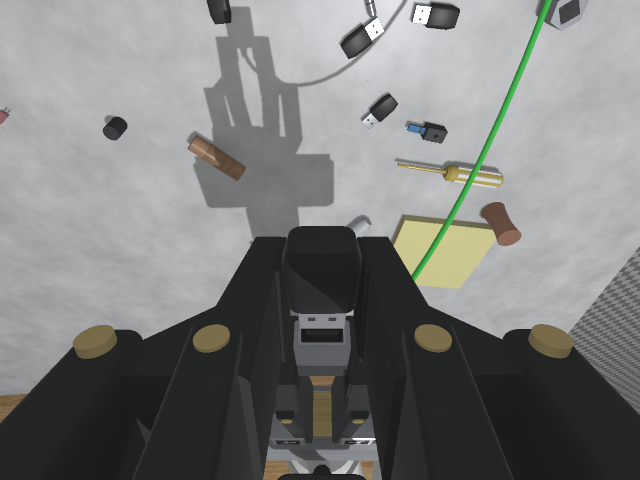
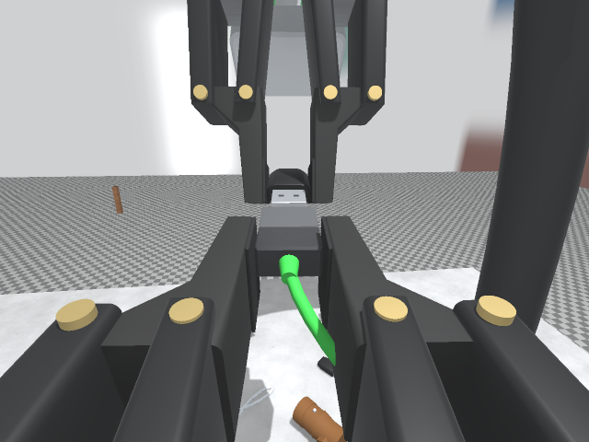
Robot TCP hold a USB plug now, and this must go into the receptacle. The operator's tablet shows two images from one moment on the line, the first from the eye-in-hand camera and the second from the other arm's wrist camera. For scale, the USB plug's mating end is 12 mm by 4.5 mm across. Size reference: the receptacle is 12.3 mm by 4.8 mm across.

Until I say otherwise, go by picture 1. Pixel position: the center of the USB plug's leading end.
(322, 320)
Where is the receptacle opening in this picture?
(322, 334)
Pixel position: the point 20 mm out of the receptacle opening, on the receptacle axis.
(322, 300)
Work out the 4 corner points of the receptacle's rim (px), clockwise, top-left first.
(301, 326), (342, 326), (343, 342), (300, 342)
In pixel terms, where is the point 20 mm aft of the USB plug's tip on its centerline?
(321, 281)
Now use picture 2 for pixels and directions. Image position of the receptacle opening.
(288, 219)
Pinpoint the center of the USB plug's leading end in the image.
(288, 208)
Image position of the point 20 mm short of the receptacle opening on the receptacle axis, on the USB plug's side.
(288, 195)
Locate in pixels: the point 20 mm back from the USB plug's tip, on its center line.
(288, 187)
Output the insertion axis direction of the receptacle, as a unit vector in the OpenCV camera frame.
[0.02, 0.45, -0.89]
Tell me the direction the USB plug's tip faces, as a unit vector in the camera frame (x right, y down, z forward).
[0.02, 0.45, -0.89]
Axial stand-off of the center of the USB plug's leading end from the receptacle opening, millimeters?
8.9 mm
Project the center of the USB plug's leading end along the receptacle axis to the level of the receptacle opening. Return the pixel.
(288, 219)
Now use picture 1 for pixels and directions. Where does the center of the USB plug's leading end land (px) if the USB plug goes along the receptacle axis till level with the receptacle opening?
(322, 334)
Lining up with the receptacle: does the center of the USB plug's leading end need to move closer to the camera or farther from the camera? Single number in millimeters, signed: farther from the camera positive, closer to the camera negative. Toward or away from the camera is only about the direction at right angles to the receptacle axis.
0.0
